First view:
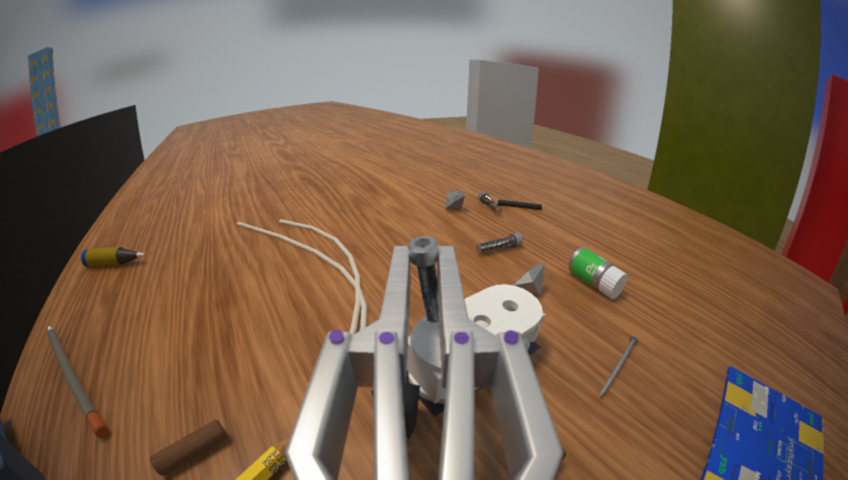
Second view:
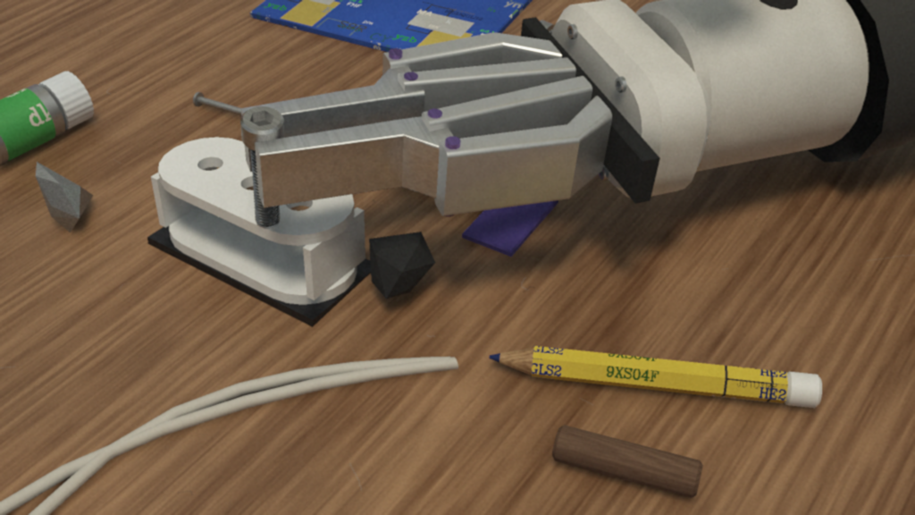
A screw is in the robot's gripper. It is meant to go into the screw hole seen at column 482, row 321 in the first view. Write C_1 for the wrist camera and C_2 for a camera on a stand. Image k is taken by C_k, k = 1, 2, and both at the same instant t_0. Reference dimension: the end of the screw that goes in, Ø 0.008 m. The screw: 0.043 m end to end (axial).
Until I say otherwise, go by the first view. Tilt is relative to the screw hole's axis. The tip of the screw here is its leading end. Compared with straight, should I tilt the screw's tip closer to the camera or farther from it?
Closer to the camera.
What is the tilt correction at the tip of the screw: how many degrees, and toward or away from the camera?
2.5° toward the camera
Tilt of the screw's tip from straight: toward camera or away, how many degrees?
Away, 2.5°
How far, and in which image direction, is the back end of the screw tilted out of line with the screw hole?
10.8° to the left
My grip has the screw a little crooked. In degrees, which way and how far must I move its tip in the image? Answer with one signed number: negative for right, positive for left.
10.8°
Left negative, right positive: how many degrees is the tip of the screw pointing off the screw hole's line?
10.8°
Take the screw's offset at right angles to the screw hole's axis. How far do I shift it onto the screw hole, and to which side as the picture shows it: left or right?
23.3 mm to the right
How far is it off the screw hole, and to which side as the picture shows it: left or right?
23.3 mm to the left
